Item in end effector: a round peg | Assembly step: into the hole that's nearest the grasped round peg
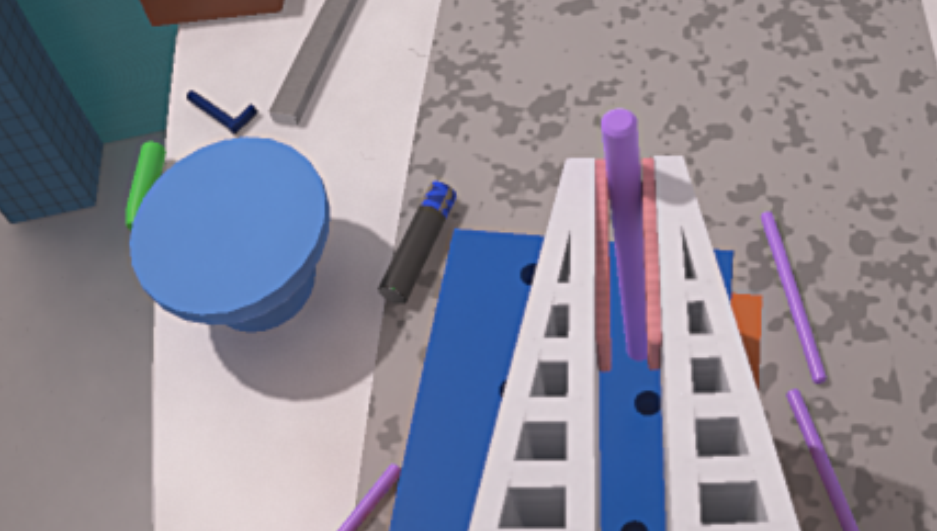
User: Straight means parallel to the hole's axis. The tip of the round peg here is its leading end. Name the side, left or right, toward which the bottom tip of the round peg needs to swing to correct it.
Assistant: left

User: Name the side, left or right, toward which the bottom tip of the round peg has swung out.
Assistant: right

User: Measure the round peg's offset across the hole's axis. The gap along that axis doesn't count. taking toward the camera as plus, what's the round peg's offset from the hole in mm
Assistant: -4 mm

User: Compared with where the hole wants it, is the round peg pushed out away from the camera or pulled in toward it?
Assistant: Pushed out

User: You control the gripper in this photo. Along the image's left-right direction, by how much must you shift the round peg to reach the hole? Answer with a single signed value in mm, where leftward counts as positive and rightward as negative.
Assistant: -2 mm

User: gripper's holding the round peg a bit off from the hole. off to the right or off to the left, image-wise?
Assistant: to the left
